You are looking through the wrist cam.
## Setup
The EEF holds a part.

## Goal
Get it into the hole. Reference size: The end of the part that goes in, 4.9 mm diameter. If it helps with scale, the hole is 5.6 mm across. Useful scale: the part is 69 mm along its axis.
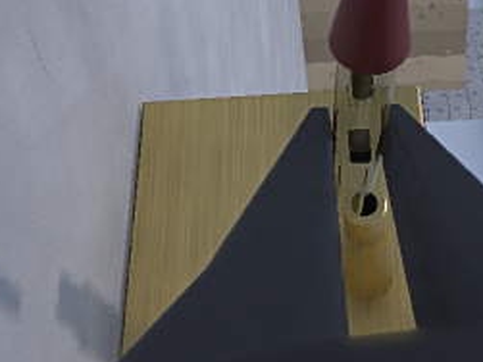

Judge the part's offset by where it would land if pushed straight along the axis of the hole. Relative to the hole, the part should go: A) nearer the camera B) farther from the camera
B
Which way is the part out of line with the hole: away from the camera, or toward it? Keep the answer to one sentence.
It is out of line toward the camera.
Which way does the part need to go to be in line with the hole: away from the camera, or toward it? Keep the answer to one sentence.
It needs to go away from the camera.
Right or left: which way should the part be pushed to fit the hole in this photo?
It should be pushed to the right.
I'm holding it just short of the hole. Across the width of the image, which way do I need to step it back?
To the right.
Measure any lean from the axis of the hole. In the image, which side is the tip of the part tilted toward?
Left
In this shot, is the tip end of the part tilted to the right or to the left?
It's tilted to the left.
